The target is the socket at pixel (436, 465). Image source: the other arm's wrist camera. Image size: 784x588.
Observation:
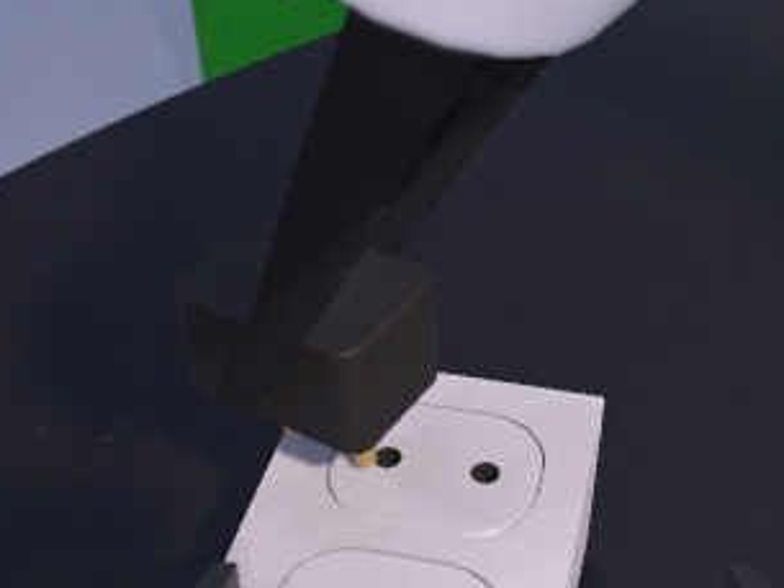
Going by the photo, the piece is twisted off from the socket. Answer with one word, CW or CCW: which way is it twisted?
CW
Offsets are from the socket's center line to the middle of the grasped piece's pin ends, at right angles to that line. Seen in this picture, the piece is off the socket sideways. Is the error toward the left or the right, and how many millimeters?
Toward the left, 20.5 mm
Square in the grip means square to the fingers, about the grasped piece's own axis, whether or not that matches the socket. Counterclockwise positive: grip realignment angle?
+4°
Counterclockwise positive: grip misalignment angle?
-4°
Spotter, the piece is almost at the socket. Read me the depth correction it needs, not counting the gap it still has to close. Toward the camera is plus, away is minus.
+6.4 mm
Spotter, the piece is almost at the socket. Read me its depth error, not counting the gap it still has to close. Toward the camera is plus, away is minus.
-6.4 mm
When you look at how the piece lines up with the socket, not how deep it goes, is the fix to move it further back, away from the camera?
No
